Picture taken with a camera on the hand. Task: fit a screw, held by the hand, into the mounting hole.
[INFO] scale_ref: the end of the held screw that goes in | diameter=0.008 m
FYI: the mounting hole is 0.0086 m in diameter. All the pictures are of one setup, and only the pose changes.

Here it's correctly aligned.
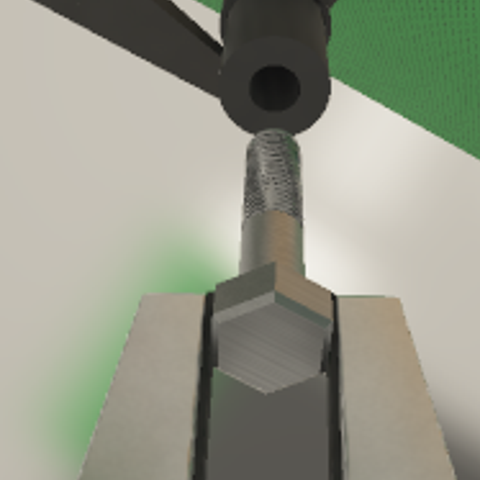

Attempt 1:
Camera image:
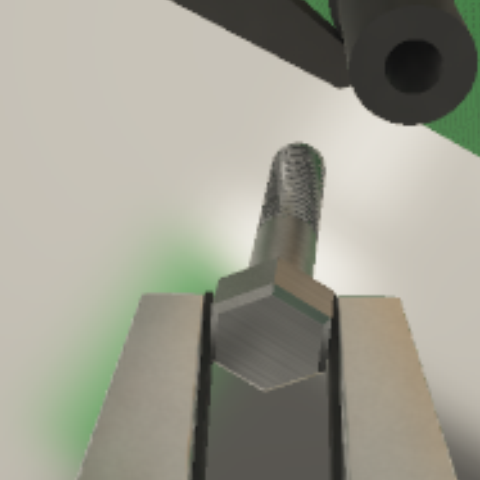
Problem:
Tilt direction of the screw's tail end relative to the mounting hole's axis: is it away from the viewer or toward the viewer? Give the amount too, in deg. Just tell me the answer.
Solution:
5 degrees toward
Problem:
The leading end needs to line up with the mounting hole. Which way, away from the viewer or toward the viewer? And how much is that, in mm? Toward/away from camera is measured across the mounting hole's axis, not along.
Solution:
11.2 mm toward
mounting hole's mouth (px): (414, 67)
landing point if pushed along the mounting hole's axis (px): (298, 156)

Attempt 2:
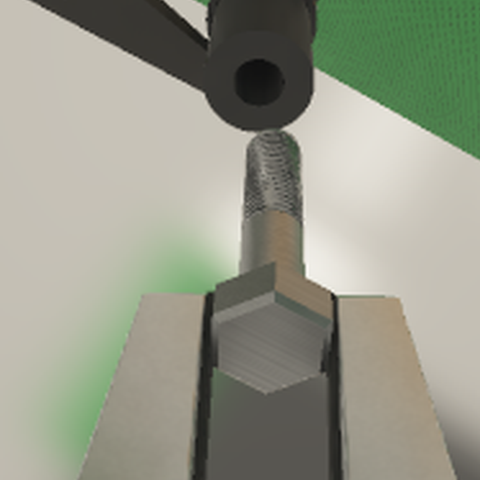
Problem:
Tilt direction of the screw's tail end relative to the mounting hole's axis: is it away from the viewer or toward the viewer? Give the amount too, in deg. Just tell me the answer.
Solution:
0 degrees
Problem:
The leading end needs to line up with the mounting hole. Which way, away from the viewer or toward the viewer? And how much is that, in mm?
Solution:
0.5 mm toward
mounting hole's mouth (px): (258, 82)
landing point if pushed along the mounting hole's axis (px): (274, 86)

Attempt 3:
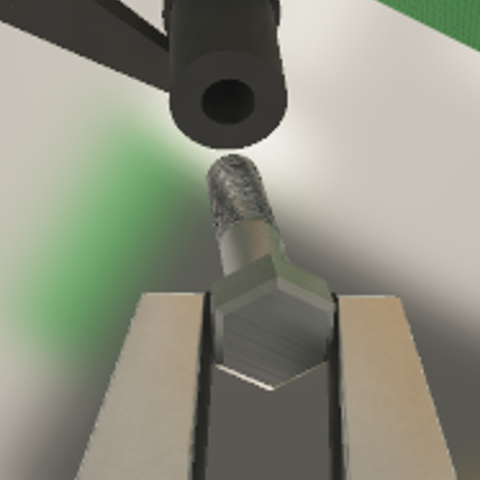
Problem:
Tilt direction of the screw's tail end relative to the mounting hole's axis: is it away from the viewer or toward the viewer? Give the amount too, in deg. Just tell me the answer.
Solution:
15 degrees toward
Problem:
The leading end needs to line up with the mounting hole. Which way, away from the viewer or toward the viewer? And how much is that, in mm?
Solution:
3.8 mm toward
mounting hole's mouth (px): (228, 102)
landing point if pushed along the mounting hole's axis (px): (228, 122)

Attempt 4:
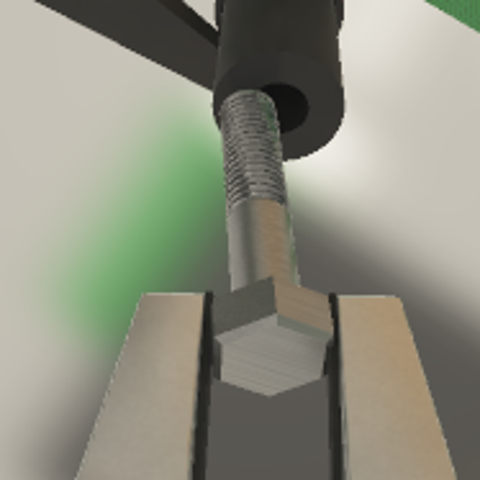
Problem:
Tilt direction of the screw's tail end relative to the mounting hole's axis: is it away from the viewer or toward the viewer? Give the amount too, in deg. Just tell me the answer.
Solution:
4 degrees away
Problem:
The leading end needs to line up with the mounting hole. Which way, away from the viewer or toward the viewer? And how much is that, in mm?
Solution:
0.1 mm toward
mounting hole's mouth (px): (278, 108)
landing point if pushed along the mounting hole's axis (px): (248, 108)

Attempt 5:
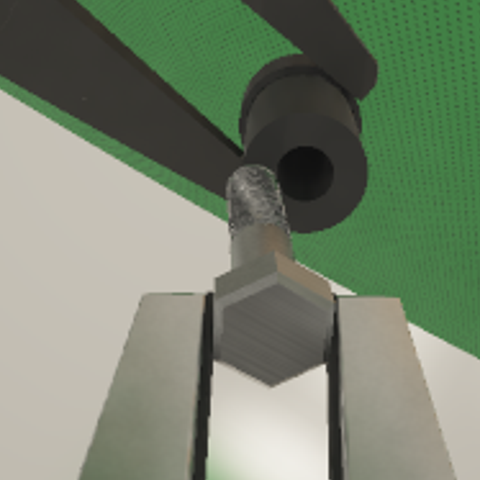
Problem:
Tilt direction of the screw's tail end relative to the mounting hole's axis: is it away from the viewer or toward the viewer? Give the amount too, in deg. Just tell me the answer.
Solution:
3 degrees away
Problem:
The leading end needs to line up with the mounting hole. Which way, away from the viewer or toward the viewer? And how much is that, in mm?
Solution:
2.1 mm toward
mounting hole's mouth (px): (305, 174)
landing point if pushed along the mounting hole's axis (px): (252, 187)

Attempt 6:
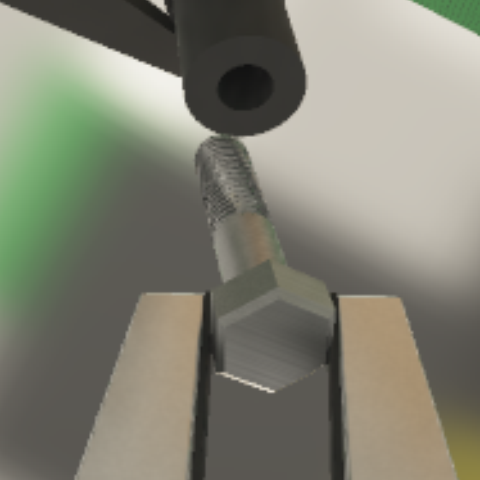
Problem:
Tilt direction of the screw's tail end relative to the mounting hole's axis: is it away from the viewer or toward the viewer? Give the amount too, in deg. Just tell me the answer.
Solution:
12 degrees toward
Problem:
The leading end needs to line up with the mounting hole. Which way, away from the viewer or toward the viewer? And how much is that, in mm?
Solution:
4.3 mm toward
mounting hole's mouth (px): (245, 88)
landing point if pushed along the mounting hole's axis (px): (214, 116)

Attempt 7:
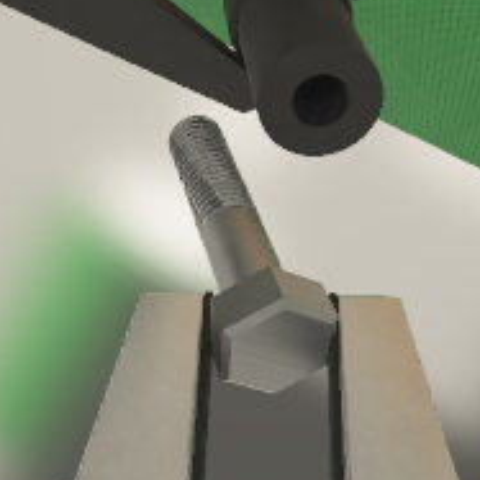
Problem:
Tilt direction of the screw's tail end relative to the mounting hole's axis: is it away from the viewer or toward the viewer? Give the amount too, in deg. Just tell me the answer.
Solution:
4 degrees away
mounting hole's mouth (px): (320, 101)
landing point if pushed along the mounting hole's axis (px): (193, 129)
